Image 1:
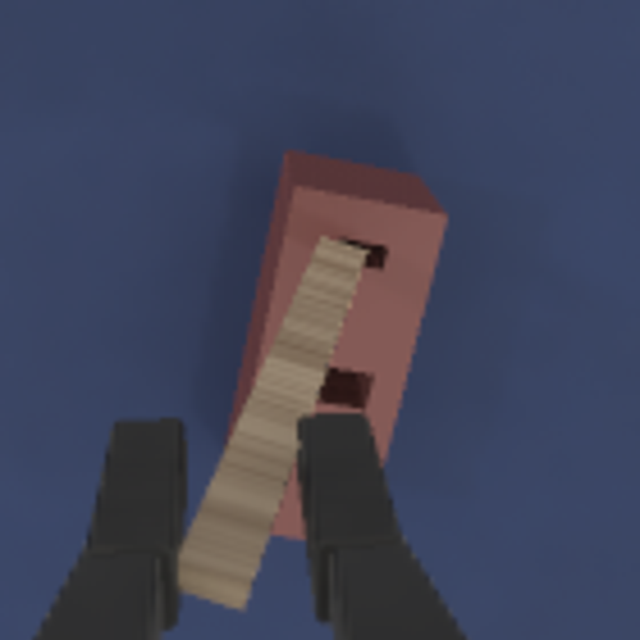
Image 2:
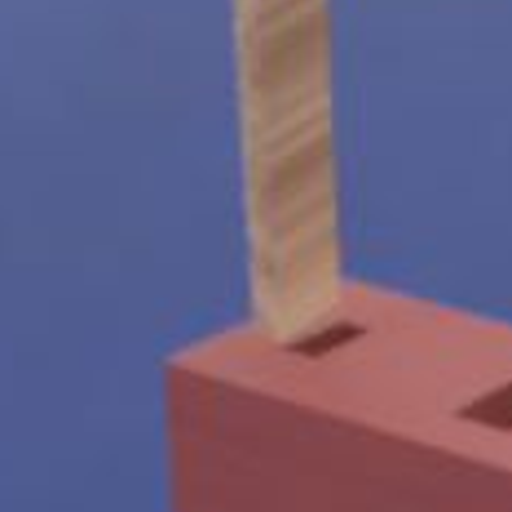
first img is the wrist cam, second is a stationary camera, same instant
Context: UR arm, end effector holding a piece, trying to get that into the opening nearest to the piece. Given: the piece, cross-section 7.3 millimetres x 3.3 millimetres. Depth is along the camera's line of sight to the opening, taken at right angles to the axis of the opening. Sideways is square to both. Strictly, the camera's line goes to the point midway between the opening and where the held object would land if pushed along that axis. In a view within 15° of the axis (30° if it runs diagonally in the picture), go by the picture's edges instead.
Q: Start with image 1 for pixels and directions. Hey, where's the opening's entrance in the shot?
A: (361, 254)
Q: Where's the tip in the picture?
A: (341, 253)
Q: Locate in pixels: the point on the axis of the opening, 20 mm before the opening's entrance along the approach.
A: (376, 292)
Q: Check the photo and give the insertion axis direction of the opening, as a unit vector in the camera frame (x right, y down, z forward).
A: [-0.06, -0.37, 0.93]
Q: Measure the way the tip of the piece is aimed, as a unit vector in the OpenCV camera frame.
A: [0.18, -0.48, 0.86]
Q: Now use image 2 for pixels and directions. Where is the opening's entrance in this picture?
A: (327, 338)
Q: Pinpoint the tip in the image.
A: (296, 316)
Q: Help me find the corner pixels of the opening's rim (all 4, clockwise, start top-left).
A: (282, 347), (340, 320), (371, 329), (314, 356)
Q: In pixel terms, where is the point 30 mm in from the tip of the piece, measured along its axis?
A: (280, 20)
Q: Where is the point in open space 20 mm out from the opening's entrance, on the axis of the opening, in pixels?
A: (318, 119)
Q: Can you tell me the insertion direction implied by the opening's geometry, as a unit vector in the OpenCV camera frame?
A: [0.05, 0.90, 0.42]
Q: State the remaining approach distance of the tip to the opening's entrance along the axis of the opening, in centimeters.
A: 0.32 cm
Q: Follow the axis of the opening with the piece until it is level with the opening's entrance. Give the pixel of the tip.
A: (298, 350)
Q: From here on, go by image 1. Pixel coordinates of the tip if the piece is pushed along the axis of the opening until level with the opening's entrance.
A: (339, 248)
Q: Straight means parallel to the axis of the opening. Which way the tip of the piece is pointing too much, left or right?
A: It points too much to the right.
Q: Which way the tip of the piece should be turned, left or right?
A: It should be turned to the left.
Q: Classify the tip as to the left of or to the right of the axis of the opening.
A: left
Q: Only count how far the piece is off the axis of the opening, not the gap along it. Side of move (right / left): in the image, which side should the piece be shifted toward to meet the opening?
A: Right
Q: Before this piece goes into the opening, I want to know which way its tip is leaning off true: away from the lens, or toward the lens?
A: Toward the lens
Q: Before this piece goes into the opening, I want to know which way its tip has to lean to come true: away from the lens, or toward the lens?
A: Away from the lens
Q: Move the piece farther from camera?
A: Yes
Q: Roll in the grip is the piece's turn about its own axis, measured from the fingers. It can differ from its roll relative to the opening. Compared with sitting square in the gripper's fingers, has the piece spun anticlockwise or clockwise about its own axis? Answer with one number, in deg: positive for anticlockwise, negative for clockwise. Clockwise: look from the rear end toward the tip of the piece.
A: -14
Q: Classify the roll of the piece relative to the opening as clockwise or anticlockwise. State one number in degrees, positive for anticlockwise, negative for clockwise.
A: -3
